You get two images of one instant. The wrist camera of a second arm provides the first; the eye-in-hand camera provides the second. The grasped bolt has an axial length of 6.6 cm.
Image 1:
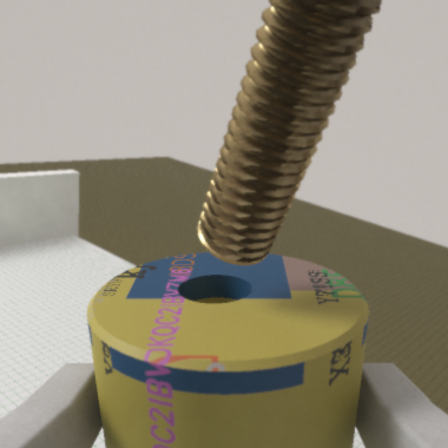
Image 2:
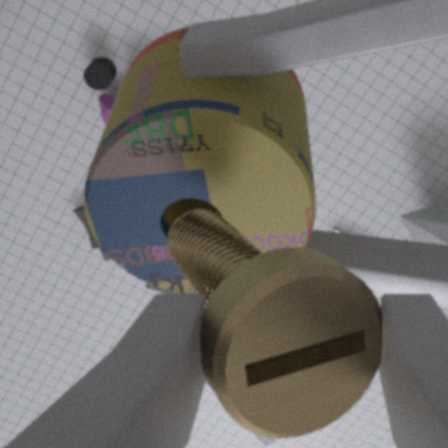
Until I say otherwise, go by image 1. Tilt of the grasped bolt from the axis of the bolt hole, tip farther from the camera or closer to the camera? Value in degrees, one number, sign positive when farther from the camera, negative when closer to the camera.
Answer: 24
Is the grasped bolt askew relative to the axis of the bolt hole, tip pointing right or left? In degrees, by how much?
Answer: left, 16 degrees
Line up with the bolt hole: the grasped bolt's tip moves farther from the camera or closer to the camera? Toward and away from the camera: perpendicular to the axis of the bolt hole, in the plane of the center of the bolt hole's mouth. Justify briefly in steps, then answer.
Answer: Image 1: tip at [233, 239], bolt hole at [215, 288]
Image 2: tip at [198, 239], bolt hole at [192, 224]
Let g be the gap along the axis, d the offset away from image 1's camera, and s the offset to the right in image 1
s ≈ 4.0 mm
In image 1 it looks 9.9 mm out along the axis: 0.92 g + 0.38 d - 0.01 s = 9.9
In image 2 it looks 1.9 mm across the axis (right is positive): -0.95 d - 0.31 s = 1.9
Solving: g = 12.2 mm, d = -3.3 mm
So: farther
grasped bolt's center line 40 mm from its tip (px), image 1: [307, 43]
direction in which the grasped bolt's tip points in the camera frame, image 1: [-0.28, 0.63, 0.72]
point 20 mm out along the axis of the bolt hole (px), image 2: [185, 274]
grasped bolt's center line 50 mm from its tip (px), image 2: [271, 318]
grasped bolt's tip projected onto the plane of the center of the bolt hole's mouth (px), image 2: [201, 210]
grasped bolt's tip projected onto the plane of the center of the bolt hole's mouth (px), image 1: [233, 294]
